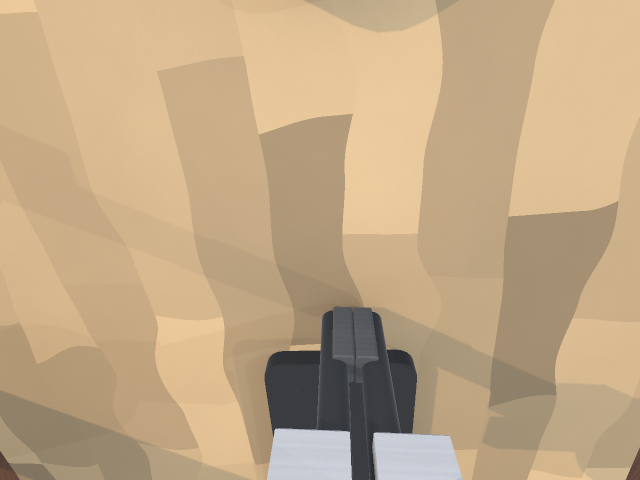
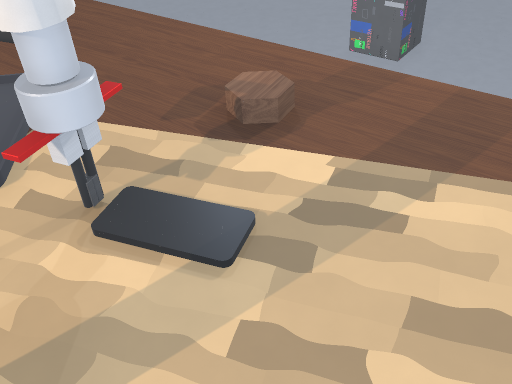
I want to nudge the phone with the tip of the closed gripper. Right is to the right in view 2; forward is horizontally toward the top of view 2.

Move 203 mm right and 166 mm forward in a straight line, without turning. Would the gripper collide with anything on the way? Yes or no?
Yes
